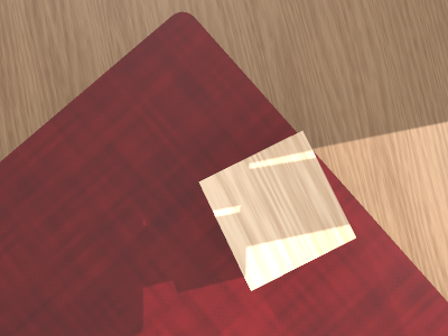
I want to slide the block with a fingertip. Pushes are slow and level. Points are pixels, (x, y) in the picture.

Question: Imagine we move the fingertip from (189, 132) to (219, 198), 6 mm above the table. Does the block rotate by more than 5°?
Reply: Yes.
